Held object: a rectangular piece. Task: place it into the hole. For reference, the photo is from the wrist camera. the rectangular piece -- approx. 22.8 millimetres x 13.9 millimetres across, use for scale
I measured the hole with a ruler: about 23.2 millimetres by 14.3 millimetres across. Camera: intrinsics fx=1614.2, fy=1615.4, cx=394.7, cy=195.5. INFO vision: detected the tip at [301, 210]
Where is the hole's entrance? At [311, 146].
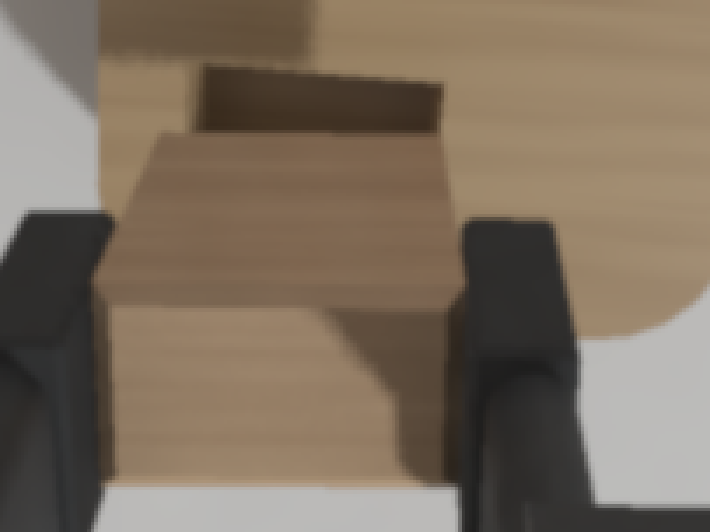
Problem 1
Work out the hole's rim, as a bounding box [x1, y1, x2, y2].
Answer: [182, 62, 445, 227]
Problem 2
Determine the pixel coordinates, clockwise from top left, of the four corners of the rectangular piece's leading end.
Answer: [177, 142], [425, 145], [422, 276], [180, 274]
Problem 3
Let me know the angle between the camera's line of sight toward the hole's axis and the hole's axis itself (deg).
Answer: 21.9
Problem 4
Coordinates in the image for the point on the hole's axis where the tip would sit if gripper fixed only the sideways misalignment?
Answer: [301, 211]
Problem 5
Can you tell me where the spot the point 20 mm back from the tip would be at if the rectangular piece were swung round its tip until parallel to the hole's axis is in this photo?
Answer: [284, 323]
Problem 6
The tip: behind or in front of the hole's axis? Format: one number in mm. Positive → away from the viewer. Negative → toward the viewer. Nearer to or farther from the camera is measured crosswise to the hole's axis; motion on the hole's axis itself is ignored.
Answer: 0
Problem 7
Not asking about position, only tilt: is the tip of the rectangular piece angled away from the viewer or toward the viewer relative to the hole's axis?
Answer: away
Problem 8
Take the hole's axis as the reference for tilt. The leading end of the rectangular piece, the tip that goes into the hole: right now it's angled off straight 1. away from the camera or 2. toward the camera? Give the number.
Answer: 1
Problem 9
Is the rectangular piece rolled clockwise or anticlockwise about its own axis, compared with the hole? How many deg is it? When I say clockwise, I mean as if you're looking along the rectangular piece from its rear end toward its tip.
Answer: 3.7 degrees anticlockwise
